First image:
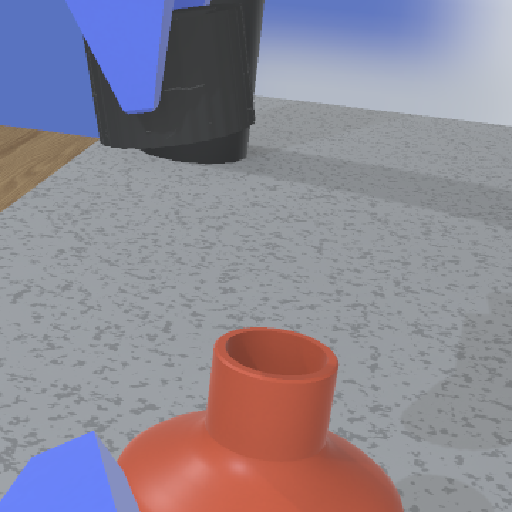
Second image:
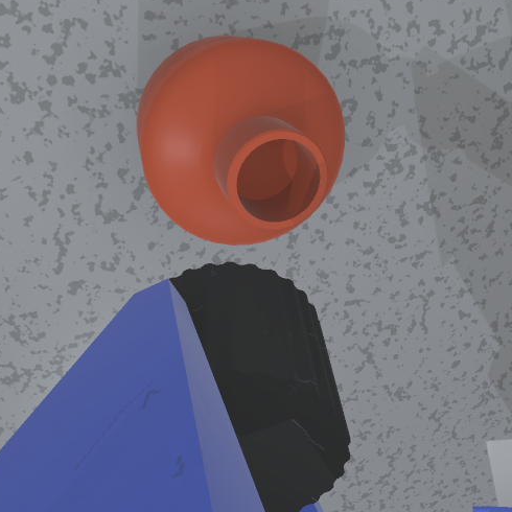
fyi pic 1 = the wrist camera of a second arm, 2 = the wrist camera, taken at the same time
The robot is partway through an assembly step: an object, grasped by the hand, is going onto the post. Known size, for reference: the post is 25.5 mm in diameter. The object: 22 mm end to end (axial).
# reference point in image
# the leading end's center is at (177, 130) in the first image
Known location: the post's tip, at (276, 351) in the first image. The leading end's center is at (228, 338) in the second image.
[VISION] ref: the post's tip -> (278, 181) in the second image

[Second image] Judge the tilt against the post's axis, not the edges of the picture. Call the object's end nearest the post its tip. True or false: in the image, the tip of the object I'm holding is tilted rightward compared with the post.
True

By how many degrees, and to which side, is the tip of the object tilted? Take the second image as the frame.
11° to the right

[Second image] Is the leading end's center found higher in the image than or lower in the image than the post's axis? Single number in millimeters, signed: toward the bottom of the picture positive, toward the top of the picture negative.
12.6

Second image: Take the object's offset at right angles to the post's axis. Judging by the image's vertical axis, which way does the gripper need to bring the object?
Up

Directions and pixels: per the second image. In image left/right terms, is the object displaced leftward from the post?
Yes

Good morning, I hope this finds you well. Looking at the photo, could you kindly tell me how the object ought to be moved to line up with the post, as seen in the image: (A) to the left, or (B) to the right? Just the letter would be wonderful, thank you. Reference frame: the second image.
B

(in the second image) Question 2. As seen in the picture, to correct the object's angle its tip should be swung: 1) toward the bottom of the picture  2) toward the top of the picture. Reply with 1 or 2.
1
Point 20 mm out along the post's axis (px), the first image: (289, 260)
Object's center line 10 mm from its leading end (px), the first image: (170, 78)
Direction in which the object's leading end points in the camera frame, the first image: [0.14, 0.94, 0.30]
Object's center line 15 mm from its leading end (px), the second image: (230, 413)
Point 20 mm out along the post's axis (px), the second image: (307, 210)
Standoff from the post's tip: 42.9 mm
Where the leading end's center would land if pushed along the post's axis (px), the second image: (192, 236)
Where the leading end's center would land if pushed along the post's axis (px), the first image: (158, 332)
